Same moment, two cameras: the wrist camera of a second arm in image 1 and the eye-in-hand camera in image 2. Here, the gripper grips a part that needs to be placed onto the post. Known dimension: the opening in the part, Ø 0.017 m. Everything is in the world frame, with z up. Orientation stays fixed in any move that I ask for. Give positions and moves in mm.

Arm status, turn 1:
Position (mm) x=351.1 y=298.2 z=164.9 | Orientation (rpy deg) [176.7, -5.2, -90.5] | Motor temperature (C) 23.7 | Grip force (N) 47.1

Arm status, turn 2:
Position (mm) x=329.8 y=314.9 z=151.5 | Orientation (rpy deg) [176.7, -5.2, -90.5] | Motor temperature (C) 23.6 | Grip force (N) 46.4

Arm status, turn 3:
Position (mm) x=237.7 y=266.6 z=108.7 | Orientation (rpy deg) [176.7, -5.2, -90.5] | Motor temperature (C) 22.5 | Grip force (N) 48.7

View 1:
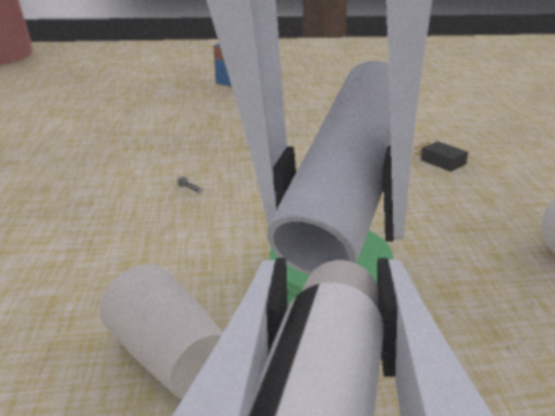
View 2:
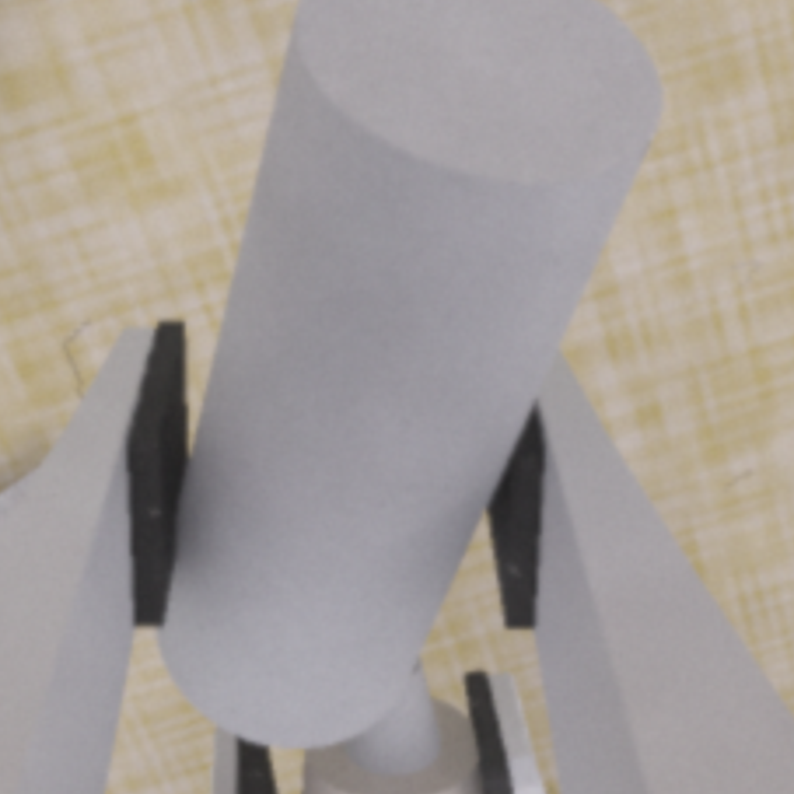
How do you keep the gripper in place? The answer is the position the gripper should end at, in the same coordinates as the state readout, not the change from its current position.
x=237.7 y=266.6 z=108.7

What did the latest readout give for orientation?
[176.7, -5.2, -90.5]

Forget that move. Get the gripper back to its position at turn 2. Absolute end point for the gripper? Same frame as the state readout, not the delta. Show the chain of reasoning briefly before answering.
Now at x=237.7 y=266.6 z=108.7
Move by x=92.1 y=48.3 z=42.8
x: 237.7 + 92.1 = 329.8
y: 266.6 + 48.3 = 314.9
z: 108.7 + 42.8 = 151.5
Final answer: x=329.8 y=314.9 z=151.5
